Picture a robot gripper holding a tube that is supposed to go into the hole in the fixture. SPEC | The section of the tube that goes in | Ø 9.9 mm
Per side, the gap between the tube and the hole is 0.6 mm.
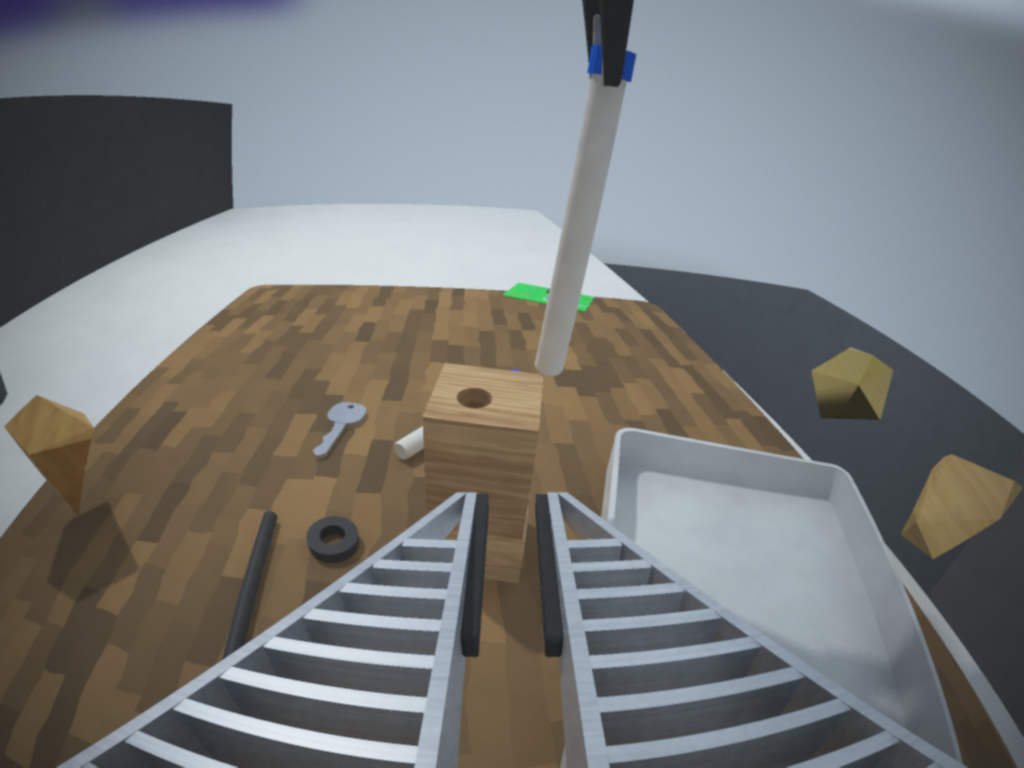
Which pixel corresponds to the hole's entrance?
[474, 397]
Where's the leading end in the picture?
[548, 368]
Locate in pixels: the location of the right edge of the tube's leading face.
[561, 370]
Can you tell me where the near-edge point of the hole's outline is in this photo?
[472, 408]
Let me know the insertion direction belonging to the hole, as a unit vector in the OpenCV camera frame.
[-0.08, 0.84, 0.54]
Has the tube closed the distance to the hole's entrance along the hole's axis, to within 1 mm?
Yes
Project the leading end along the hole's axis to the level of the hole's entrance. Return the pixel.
[548, 369]
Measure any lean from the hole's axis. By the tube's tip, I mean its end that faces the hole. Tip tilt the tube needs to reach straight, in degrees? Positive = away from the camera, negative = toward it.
-2°
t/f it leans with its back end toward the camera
true
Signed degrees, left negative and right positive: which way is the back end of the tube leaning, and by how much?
+4°
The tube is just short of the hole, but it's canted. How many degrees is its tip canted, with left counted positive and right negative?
+4°
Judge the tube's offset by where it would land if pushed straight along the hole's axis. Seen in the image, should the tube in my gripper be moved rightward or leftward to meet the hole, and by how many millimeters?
Leftward, 23 mm
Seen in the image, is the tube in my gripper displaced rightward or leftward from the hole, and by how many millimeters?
Rightward, 23 mm
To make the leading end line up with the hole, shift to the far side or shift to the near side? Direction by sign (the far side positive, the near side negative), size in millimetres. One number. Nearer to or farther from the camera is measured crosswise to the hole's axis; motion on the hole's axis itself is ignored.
-21
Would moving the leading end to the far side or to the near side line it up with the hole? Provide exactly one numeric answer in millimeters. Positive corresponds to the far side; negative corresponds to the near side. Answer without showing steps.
-21
